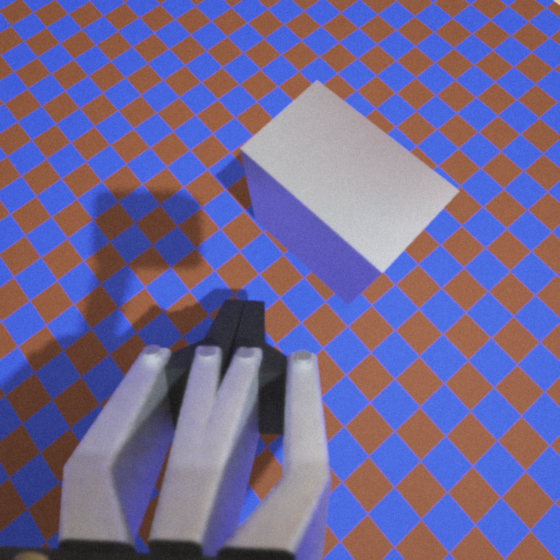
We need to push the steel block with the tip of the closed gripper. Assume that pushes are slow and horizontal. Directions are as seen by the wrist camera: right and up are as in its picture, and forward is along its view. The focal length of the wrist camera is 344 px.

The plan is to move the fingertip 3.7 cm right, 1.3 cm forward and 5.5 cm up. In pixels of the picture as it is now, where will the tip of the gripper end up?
(337, 189)

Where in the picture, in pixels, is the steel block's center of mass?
(334, 208)

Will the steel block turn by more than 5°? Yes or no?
Yes
